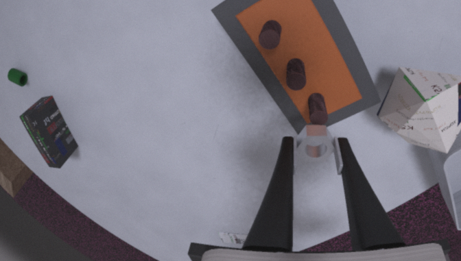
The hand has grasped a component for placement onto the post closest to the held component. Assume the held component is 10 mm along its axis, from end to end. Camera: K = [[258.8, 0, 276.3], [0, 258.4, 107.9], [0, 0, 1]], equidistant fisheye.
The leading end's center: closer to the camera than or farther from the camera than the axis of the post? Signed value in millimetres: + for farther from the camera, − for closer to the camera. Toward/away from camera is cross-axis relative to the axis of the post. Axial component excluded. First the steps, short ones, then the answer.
Leading end at (314, 138), post at (318, 118)
Gap along the axis ≈ 15.9 mm
Pushed straight on, it lands at (313, 122)
Its miss has a component of 2.9 px farther from the camera
Scale that way ≈ 1.29 px/mm
Offset = 2.9 / 1.29 = 2.2 mm
Answer: 2.2
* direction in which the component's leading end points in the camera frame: [0.05, -0.53, 0.85]
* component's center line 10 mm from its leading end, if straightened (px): (315, 149)
